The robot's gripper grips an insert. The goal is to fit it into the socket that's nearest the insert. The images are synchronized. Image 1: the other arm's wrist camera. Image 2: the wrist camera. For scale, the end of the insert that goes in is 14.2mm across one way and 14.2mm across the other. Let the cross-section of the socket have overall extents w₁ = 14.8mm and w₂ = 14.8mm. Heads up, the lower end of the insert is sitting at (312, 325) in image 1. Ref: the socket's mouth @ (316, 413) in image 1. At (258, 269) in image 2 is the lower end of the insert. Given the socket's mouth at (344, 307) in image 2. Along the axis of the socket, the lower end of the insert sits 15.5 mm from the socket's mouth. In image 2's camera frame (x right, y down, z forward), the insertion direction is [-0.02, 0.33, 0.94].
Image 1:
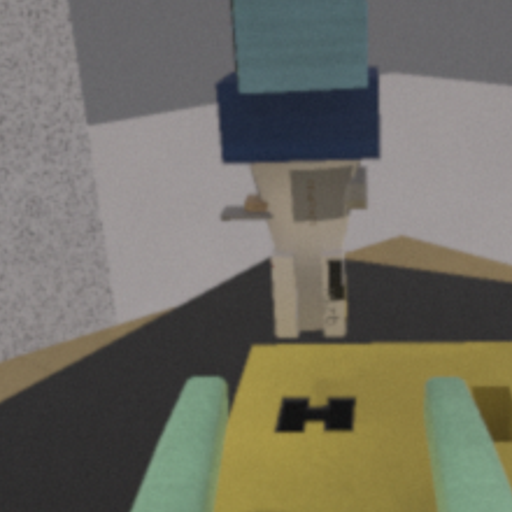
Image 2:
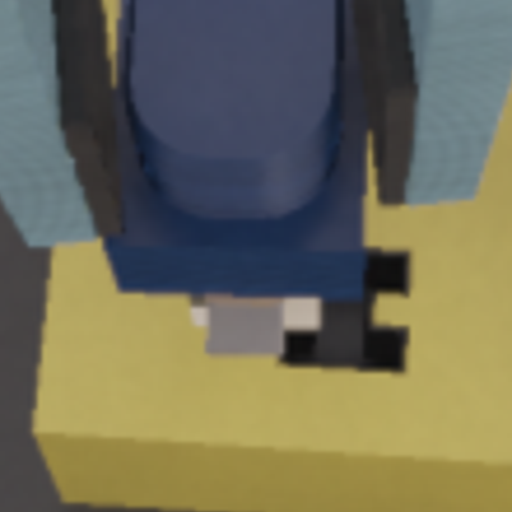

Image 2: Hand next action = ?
Tilt the insert's rear end 3° to the right, pivoting on its bottom. Move the insert 10.8 mm to the right and 1.5 mm away from the viewer. Then push it straight in.
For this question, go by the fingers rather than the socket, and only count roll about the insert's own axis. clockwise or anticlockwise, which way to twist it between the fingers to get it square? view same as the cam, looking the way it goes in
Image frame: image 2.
anticlockwise
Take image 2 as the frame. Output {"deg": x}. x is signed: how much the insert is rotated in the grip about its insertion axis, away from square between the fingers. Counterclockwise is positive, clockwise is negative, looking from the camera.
{"deg": -8}
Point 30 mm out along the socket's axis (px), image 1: (309, 277)
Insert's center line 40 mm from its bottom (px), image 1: (303, 130)
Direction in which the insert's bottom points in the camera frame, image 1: [0.04, 0.91, 0.42]
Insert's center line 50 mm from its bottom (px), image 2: (240, 96)
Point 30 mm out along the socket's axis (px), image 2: (360, 226)
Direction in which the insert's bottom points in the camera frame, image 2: [0.02, 0.33, 0.94]
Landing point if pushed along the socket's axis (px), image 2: (257, 308)
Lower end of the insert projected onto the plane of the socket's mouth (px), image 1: (315, 391)
